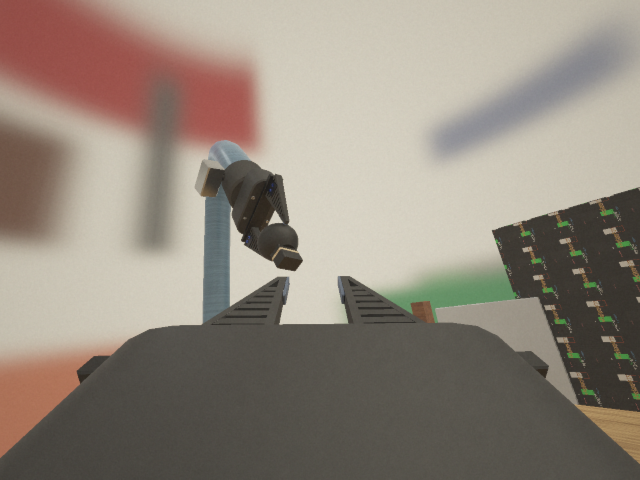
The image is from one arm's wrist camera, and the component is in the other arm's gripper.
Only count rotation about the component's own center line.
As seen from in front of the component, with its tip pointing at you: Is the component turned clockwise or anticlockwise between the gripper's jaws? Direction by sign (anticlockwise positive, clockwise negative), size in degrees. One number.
-8

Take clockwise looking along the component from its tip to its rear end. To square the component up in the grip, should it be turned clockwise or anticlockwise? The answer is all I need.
anticlockwise

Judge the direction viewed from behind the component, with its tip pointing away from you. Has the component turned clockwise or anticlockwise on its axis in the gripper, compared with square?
anticlockwise

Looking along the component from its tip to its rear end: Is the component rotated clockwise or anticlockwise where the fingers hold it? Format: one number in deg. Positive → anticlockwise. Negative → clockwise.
-8
